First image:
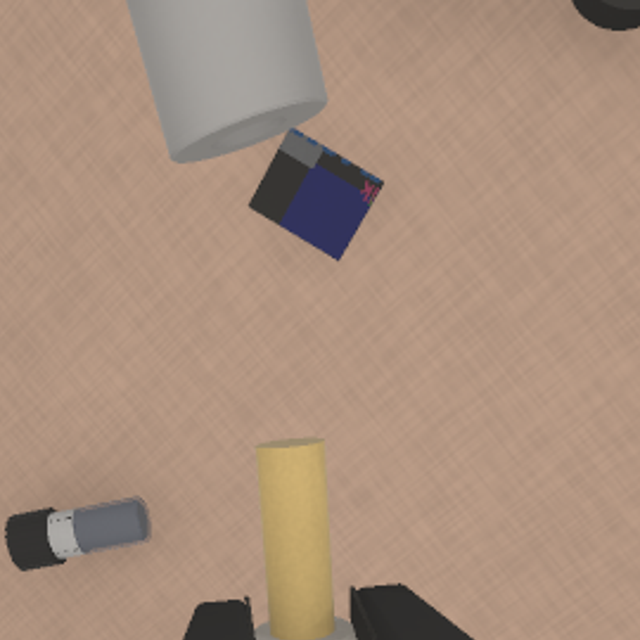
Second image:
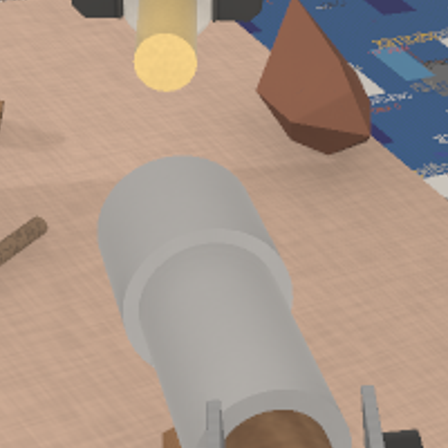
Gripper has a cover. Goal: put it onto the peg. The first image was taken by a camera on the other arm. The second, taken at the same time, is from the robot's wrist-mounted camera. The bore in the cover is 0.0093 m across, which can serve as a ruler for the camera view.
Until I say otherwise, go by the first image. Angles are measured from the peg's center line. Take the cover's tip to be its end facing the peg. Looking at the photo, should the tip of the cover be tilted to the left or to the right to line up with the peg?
To the left.

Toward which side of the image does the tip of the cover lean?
Right

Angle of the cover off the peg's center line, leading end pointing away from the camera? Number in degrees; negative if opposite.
2

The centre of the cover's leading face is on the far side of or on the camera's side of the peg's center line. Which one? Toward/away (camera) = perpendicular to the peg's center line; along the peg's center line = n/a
far side
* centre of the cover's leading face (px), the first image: [248, 133]
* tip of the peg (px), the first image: [289, 442]
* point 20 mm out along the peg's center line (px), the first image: [278, 267]
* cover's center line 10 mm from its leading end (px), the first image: [224, 37]
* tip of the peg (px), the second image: [165, 62]
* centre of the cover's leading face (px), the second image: [176, 226]
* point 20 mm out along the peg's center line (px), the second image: [162, 123]
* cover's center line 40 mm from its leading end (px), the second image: [248, 401]
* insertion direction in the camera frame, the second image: [-0.13, -0.49, 0.86]
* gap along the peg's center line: 35.2 mm
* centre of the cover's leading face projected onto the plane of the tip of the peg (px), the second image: [178, 108]
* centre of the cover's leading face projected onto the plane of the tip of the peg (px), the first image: [271, 438]

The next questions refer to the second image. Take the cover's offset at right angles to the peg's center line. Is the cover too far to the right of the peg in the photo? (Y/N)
Y
